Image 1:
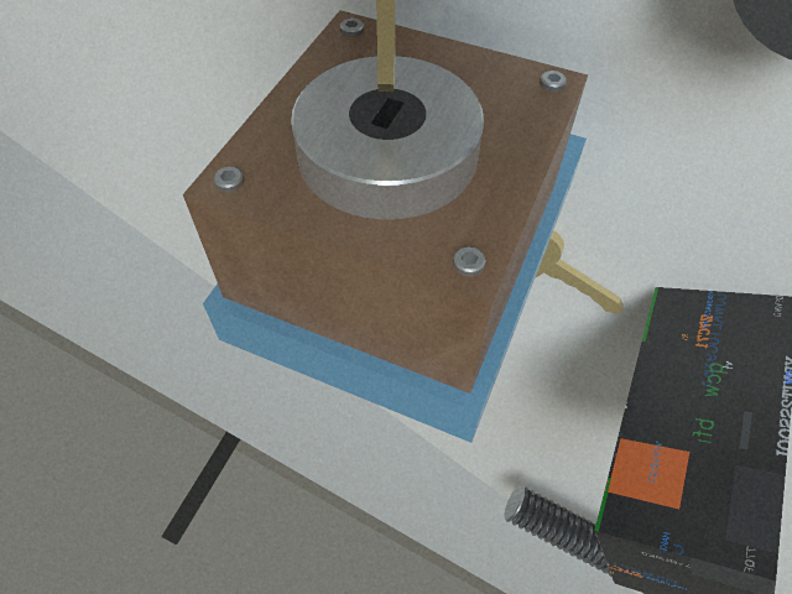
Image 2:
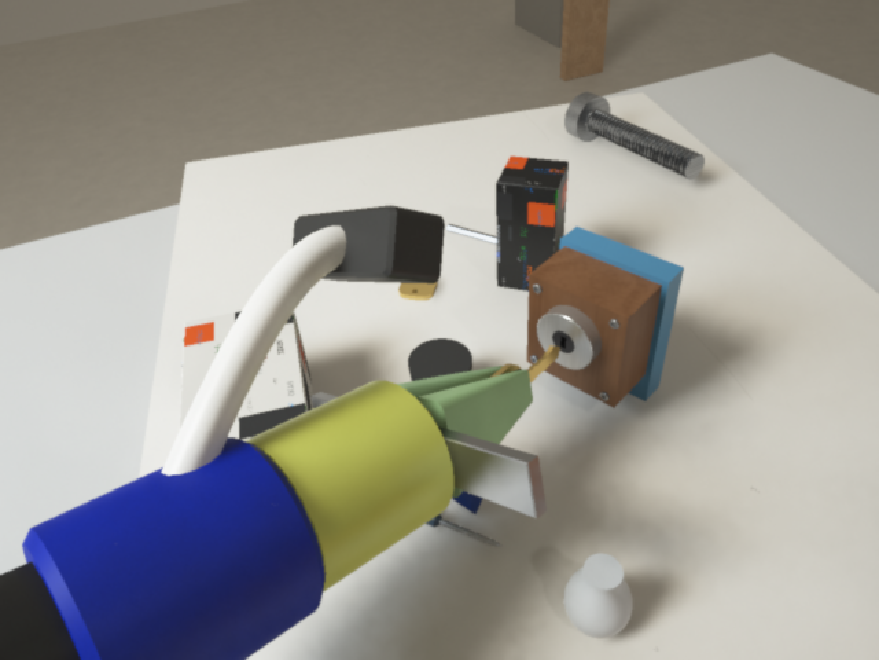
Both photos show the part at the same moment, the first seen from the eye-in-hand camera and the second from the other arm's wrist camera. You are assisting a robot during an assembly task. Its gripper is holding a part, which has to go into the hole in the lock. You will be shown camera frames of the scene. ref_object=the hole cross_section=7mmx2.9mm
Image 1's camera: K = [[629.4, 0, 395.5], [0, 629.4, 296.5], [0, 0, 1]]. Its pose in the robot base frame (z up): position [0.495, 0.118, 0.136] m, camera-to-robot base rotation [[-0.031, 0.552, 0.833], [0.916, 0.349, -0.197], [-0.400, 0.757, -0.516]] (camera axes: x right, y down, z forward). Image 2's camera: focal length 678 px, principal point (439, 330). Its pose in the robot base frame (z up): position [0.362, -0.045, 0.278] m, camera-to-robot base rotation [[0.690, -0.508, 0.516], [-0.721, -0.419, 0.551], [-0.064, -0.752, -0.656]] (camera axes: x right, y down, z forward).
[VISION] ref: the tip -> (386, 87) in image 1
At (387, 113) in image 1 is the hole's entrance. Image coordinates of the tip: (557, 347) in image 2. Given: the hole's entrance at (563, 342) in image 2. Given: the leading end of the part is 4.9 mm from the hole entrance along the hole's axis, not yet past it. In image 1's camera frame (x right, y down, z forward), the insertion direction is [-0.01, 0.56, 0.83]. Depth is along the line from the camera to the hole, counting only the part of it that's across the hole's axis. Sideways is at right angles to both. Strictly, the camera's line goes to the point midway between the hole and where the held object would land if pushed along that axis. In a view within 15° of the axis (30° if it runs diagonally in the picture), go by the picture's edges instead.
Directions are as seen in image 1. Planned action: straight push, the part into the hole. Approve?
No. Twist the part 22° clockwise, as seen from its rear end. Then push it straight in.
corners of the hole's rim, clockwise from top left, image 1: (388, 98), (404, 102), (387, 129), (370, 124)
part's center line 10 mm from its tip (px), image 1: (386, 28)
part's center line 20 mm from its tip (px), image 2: (531, 371)
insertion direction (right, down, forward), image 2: [0.67, -0.52, 0.53]
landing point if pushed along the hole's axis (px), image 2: (563, 342)
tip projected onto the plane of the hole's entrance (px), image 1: (386, 113)
